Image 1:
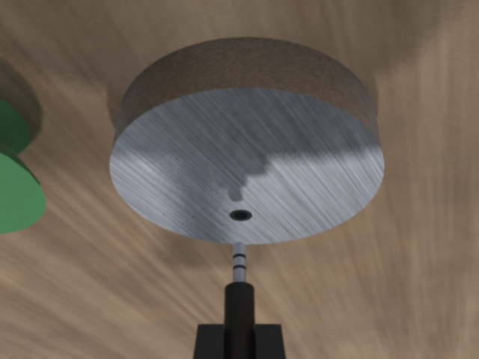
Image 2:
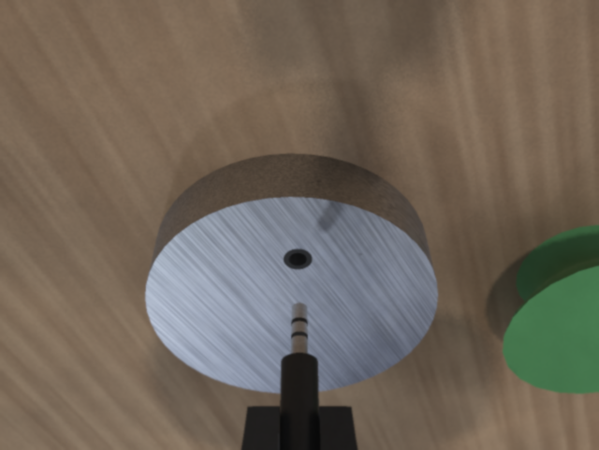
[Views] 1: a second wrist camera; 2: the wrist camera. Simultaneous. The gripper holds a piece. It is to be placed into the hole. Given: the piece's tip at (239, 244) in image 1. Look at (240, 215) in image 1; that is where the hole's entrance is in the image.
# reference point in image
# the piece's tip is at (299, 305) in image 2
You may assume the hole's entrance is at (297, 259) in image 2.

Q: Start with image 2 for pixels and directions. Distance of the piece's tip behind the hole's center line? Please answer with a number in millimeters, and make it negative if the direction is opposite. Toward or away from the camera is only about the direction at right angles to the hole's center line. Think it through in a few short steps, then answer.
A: Image 2: leading end at (299, 305), hole at (297, 259)
Image 1: leading end at (239, 244), hole at (240, 215)
Let g be the gap along the axis, d the offset away from image 2's camera, and s the offset to the right in image 2
s ≈ 0.2 mm
In image 2 it looks 10.2 mm out along the axis: 0.7 g + 0.71 d = 10.2
In image 1 it looks 7.9 mm out along the axis: 0.86 g - 0.51 d + 0.01 s = 7.9
Solving: g = 11.2 mm, d = 3.4 mm
Answer: +3.4
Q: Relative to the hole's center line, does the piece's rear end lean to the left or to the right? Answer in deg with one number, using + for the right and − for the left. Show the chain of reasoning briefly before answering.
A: Leading end at (299, 305)
30 mm back along its center line: (299, 437)
If it were straight, that would be at (301, 427)
The difference has a component of 2.2 px to the left
At about 5.32 px/mm, that's 2.2 / 5.32 = 0.4 mm
Its rear end leans asin(0.4 / 30) = 1° that way, so its leading end points to the right
Answer: -1
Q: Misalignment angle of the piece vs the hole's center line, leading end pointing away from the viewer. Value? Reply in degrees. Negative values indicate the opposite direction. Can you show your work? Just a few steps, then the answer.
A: If it were straight, the piece would be seen about 49° from end-on
It's seen about 56° from end-on
Its rear end leans 56 - 49 = 7° away from the viewer, so its leading end points toward the viewer
Answer: -7
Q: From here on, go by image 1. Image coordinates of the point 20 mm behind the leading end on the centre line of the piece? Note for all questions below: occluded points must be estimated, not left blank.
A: (239, 310)
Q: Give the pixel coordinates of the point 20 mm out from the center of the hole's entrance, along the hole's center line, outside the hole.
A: (239, 279)
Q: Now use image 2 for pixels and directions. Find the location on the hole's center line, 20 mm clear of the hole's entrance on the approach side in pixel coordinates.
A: (298, 327)
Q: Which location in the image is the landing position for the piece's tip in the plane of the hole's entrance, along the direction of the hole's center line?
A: (298, 269)
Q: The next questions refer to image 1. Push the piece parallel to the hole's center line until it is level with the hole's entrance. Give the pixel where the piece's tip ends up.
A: (239, 209)
